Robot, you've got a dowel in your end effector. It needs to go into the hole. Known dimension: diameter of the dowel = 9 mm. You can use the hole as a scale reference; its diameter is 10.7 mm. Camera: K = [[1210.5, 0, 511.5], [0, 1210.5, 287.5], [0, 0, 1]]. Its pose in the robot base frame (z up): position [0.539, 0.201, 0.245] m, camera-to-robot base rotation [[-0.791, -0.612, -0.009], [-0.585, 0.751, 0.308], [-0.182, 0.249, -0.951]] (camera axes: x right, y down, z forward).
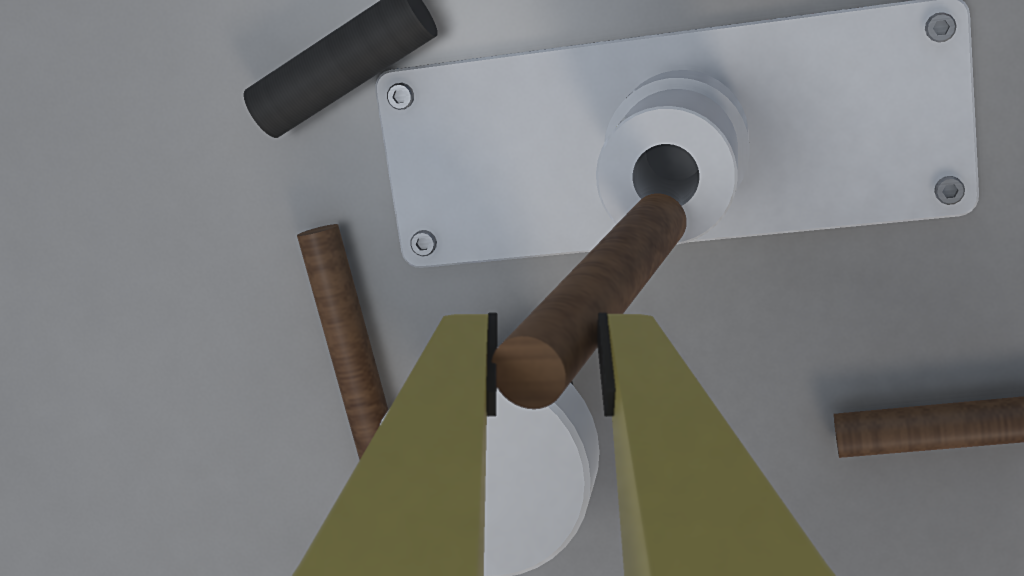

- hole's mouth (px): (665, 177)
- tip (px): (659, 220)
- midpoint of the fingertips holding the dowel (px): (547, 325)
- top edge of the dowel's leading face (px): (659, 193)
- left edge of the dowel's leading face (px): (631, 218)
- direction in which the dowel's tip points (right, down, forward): [0.34, -0.32, 0.88]
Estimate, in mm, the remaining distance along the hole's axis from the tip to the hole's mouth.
Can't tell exactly from nearly end-on: probably 0 to 6 mm. A side view would settle it.
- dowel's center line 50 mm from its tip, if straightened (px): (631, 301)
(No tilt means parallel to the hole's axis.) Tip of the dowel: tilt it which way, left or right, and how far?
10° to the left
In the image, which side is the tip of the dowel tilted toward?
Right
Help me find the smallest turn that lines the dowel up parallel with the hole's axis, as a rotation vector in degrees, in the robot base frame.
[10, -5, 0]
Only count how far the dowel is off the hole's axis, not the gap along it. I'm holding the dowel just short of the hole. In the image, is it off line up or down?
down
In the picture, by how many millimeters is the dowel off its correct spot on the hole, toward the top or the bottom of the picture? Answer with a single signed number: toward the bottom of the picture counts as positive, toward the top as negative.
+7 mm
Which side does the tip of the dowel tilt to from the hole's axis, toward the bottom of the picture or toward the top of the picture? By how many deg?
up, 5°
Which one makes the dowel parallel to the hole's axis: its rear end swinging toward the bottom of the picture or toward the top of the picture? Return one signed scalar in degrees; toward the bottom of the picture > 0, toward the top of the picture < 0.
-5
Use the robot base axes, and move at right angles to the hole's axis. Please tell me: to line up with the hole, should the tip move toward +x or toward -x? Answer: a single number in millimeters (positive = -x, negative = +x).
-3
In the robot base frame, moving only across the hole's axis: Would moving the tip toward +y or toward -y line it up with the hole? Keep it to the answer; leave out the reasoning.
-y
